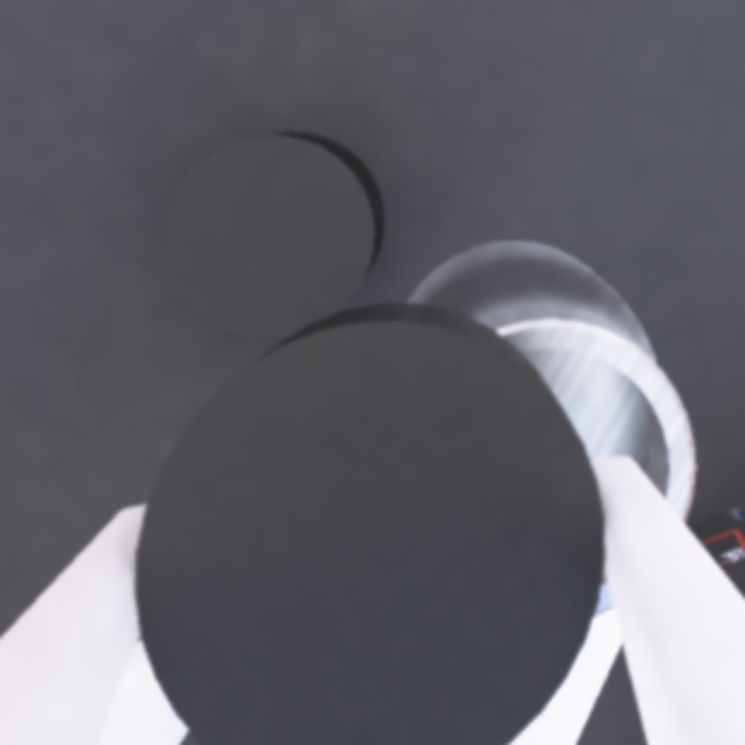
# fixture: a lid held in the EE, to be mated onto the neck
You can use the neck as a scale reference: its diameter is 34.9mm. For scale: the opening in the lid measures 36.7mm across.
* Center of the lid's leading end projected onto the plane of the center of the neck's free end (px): (392, 484)
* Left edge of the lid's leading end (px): (198, 517)

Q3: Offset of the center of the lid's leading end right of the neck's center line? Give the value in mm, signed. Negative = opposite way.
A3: -17.2

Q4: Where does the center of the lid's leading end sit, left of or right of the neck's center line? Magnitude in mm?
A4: 17.2 mm left
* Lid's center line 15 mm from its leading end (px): (384, 523)
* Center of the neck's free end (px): (547, 475)
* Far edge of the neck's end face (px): (559, 624)
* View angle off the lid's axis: 12°
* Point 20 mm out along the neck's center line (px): (565, 533)
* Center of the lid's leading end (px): (391, 489)
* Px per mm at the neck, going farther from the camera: 8.9

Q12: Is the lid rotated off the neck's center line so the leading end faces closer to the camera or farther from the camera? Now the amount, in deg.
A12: 4° farther

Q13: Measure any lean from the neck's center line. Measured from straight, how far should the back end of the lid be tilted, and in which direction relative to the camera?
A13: 4°, away from the camera
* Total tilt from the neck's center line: 4°
